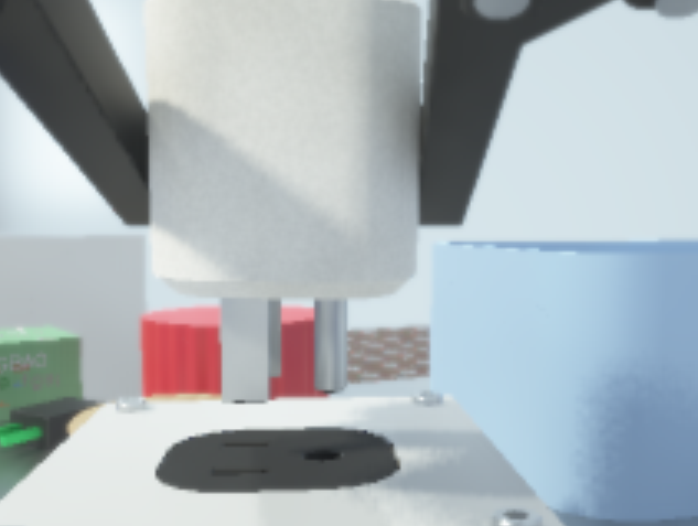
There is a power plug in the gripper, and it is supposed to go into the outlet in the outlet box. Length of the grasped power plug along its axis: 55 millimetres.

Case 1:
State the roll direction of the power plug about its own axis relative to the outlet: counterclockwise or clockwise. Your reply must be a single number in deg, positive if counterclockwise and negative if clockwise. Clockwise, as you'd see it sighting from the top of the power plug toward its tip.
-6

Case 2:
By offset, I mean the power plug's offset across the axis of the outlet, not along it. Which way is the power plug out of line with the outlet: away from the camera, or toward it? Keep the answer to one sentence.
It is out of line away from the camera.

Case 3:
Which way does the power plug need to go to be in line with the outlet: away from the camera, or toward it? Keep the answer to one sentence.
It needs to go toward the camera.

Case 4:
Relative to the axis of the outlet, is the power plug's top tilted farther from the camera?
No

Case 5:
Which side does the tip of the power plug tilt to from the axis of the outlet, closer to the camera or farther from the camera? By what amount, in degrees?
Farther, 5 degrees
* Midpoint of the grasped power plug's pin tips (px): [289, 388]
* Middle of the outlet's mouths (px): [280, 455]
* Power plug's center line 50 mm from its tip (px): [287, 28]
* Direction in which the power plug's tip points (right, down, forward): [-0.01, 0.99, 0.15]
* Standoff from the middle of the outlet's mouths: 8.8 mm
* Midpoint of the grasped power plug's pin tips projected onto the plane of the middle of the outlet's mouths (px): [289, 449]
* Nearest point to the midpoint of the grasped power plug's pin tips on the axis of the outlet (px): [280, 393]
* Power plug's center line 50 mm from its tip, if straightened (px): [286, 34]
